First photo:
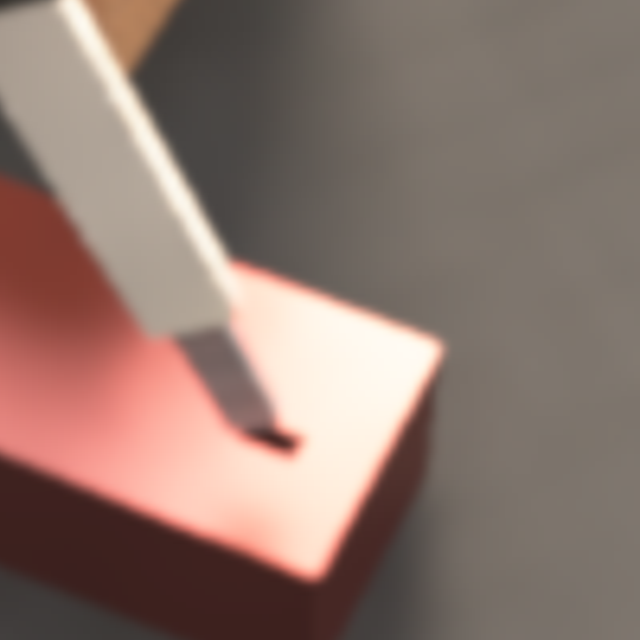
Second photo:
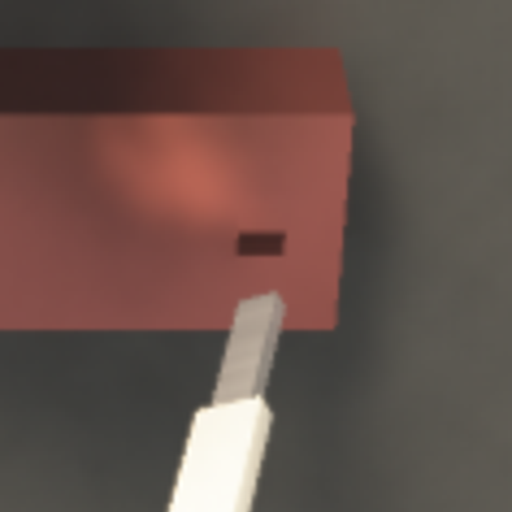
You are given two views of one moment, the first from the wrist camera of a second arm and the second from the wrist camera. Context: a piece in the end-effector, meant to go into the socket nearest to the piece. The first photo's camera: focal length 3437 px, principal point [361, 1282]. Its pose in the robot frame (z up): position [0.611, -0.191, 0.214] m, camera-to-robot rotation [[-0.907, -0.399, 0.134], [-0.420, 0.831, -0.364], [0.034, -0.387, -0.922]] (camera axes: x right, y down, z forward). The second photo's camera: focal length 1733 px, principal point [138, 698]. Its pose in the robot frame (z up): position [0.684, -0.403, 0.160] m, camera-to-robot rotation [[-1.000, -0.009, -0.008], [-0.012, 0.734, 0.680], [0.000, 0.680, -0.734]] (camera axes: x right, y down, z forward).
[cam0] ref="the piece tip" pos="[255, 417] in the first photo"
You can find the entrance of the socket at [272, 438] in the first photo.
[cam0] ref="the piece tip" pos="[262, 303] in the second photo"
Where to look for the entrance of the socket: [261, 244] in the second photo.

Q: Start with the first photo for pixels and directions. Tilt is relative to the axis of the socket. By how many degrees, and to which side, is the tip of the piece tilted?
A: 17° to the right

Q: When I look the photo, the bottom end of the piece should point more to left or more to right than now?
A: left

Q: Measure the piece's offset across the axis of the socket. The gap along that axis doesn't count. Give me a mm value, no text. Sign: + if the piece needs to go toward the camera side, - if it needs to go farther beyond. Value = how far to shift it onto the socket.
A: -3

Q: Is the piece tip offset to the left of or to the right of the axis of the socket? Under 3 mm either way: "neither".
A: neither

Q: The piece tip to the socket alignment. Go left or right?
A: right

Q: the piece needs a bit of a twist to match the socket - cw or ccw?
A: cw

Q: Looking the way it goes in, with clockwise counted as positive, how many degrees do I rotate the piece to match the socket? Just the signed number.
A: +28

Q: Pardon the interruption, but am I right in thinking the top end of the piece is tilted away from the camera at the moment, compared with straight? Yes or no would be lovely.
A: No

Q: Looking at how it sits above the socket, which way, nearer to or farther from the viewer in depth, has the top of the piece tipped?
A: Toward the viewer

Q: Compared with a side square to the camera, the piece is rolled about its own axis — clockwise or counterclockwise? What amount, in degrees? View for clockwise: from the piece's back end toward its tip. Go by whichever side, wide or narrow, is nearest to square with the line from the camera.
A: Can't tell exactly from this view: somewhere between 41 degrees clockwise and 8 degrees clockwise. A closer look or another angle would help.

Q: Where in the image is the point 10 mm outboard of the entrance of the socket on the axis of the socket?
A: [273, 347]

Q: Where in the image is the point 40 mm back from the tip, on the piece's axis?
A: [53, 77]

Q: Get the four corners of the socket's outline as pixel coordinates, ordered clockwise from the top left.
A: [250, 414], [307, 437], [293, 462], [236, 439]

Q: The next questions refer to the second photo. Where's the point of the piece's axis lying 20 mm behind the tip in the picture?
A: [220, 467]

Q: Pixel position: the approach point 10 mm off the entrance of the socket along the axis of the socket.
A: [267, 299]

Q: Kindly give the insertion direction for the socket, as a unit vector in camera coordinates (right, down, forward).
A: [0.00, -0.68, 0.73]

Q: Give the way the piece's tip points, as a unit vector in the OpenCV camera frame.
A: [0.22, -0.82, 0.54]

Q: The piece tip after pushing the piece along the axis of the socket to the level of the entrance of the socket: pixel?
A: [259, 272]

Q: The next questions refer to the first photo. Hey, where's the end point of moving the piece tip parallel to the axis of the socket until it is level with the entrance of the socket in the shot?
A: [254, 468]
